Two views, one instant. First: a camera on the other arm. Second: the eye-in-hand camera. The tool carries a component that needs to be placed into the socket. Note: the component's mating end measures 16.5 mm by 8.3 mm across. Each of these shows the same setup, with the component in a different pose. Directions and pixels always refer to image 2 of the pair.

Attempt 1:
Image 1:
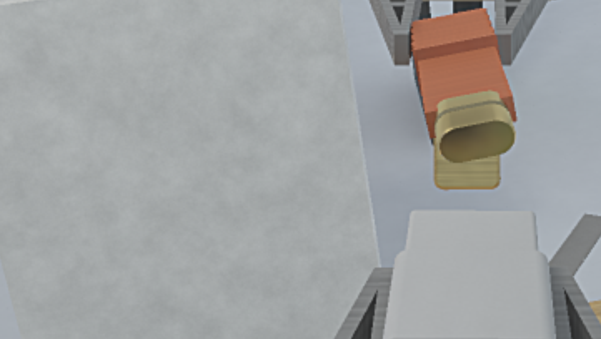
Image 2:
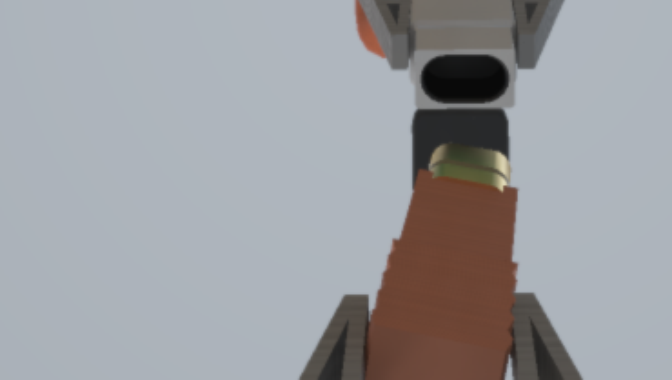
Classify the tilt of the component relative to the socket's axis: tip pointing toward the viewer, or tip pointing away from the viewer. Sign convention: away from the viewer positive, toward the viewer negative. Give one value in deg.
3
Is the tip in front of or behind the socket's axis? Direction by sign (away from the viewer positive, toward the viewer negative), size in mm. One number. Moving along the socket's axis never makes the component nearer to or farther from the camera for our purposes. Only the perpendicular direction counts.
7.2
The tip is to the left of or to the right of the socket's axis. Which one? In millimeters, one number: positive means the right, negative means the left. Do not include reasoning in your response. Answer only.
0.1
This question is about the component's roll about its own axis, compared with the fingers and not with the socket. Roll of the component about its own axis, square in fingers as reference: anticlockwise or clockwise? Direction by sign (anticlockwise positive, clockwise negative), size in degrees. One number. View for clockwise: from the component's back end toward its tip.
-9
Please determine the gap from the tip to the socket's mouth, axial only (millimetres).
26.9 mm

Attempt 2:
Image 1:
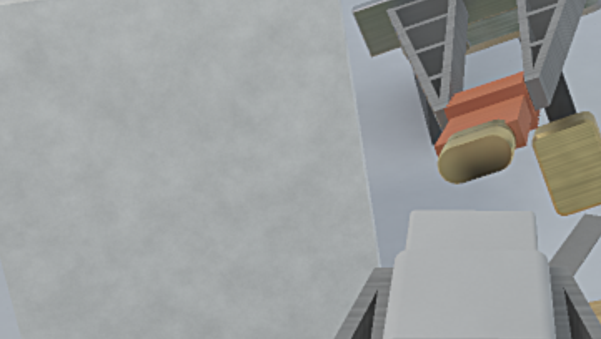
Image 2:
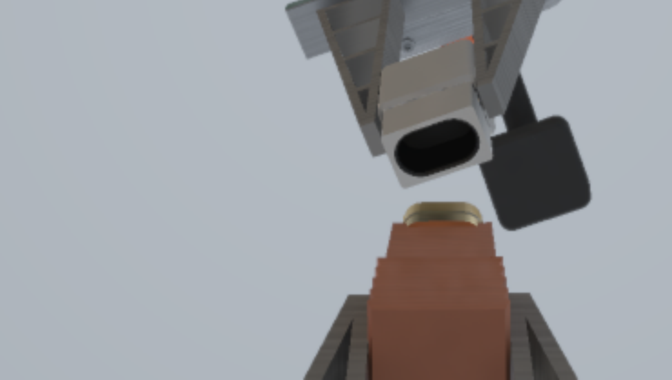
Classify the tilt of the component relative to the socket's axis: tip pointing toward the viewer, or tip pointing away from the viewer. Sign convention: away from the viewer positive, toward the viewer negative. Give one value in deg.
16
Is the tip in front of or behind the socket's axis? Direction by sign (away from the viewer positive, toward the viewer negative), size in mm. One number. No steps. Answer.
2.7
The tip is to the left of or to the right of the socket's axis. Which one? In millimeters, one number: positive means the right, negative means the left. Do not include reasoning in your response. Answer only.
1.0
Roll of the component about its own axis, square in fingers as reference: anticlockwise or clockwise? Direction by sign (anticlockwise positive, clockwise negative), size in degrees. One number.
0
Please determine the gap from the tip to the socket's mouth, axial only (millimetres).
27.3 mm

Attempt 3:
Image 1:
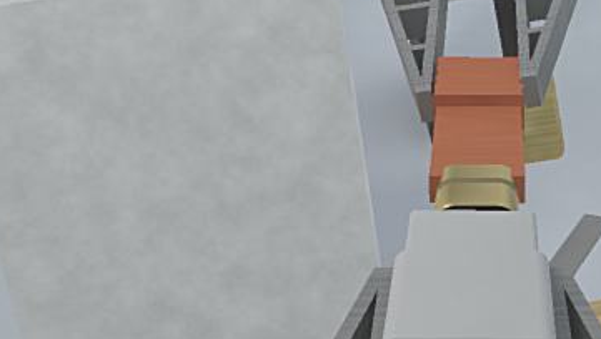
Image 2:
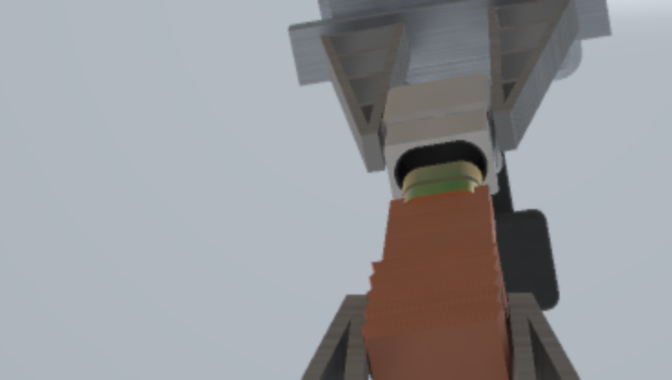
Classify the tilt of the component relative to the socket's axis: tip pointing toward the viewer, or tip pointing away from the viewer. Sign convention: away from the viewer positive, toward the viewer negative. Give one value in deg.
0
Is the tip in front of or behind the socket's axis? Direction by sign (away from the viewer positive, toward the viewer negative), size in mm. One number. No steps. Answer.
-0.6
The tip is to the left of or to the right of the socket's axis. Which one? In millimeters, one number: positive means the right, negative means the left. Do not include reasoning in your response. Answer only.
0.4
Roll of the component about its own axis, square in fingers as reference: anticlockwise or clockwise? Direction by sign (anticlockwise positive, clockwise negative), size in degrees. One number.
10
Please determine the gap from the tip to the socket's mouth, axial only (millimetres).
8.3 mm

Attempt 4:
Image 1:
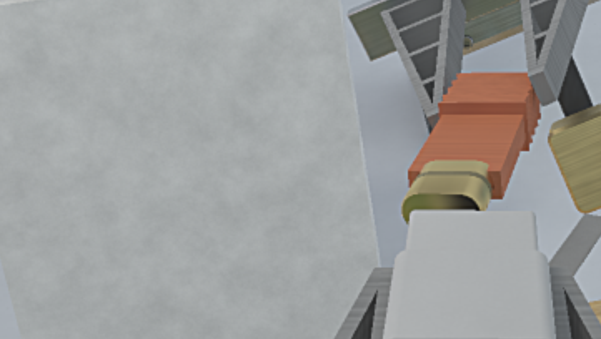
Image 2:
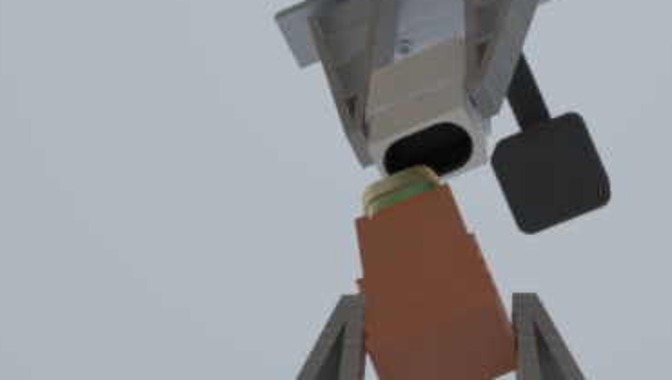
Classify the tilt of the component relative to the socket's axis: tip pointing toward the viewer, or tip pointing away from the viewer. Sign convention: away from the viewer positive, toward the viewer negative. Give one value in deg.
9
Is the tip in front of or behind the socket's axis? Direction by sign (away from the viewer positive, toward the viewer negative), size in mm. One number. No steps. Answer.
2.8
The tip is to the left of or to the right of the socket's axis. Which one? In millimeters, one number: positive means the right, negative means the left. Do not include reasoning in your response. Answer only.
-5.7
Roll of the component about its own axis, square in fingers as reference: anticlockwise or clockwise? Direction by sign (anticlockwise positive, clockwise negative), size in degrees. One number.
19
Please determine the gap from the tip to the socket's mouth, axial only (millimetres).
11.3 mm
